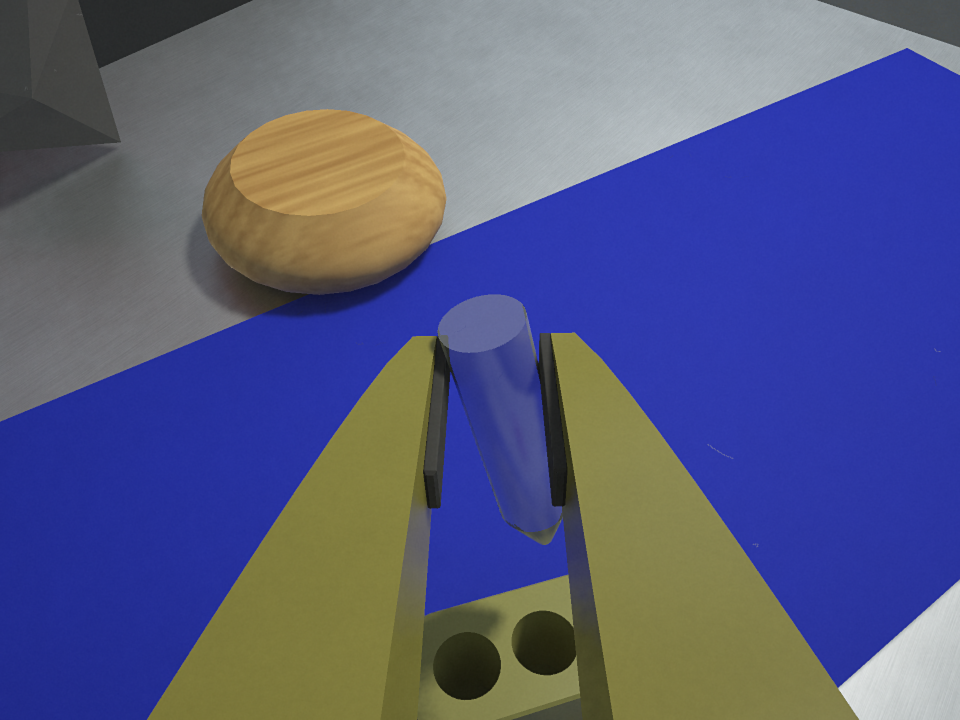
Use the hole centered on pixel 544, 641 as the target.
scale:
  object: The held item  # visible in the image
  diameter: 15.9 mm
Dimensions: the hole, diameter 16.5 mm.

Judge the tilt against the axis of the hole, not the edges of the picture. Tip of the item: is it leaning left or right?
Right.
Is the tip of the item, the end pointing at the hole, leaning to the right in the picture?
Yes
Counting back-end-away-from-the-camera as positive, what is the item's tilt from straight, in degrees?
-1.5 degrees
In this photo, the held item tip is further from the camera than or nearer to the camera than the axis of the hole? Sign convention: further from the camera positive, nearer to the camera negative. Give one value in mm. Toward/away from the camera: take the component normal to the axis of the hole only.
13.0
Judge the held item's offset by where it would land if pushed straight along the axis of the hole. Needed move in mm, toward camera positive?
13.0 mm
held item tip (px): (544,537)
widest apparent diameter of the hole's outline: 68 px
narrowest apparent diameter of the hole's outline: 63 px
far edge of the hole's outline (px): (546,610)
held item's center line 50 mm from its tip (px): (501,388)
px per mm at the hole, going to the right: 4.1
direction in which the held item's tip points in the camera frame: [0.23, 0.74, 0.64]
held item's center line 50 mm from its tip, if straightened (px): (552,383)
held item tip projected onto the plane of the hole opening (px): (541,593)
